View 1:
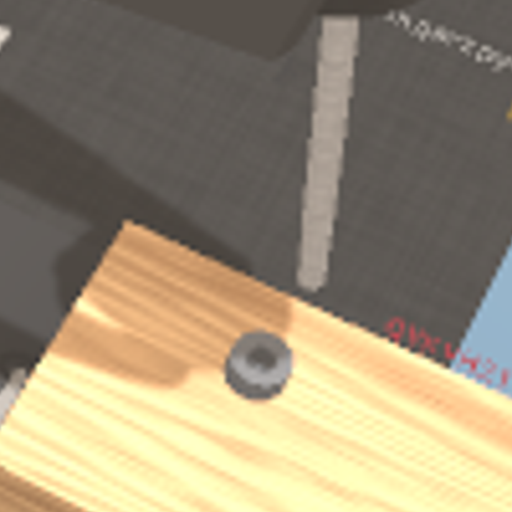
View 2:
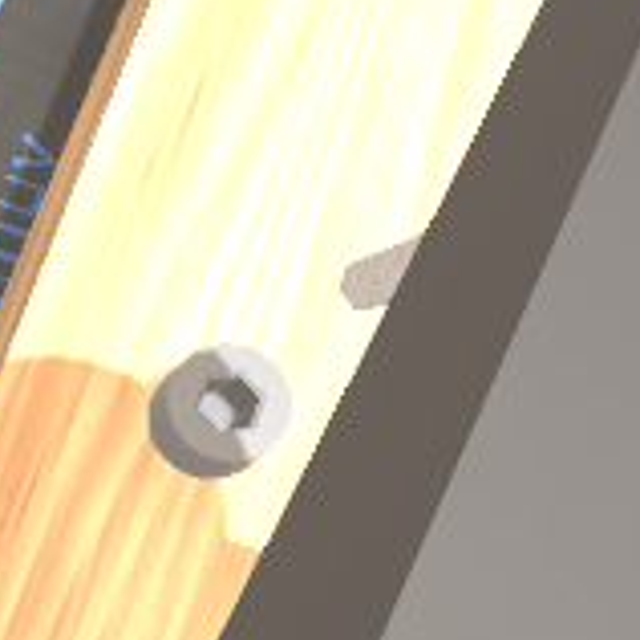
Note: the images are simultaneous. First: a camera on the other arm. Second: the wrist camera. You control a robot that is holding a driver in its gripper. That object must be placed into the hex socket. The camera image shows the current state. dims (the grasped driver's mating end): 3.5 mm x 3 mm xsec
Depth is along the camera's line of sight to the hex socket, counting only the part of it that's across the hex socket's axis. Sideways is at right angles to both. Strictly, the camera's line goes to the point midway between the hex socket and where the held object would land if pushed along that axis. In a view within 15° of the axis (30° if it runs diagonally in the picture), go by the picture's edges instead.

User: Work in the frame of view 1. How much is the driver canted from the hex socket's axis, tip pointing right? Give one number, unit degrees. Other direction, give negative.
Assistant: +10
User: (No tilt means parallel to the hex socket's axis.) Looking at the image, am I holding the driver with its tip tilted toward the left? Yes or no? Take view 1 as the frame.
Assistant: No
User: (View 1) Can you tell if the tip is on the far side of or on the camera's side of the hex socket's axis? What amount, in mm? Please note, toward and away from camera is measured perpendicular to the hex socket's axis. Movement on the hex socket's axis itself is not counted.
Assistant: camera's side, 0.8 mm
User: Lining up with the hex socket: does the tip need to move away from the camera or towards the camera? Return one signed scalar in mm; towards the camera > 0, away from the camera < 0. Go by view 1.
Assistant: -0.8
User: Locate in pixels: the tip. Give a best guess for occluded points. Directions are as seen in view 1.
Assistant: (311, 280)
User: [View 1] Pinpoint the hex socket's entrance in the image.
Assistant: (262, 358)
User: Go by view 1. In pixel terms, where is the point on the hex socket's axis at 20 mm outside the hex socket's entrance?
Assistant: (299, 274)
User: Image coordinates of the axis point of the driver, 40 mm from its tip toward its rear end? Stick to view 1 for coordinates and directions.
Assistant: (336, 61)
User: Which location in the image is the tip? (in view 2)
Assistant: (363, 286)
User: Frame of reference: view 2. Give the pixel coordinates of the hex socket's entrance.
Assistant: (231, 401)
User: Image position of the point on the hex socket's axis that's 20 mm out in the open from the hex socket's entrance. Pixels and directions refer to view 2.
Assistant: (339, 309)
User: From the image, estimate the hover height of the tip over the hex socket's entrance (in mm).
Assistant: 20.9 mm
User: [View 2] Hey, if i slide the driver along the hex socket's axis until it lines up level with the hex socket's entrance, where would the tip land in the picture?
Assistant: (248, 384)
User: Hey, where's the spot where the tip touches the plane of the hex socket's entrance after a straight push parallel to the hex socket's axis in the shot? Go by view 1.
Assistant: (271, 367)
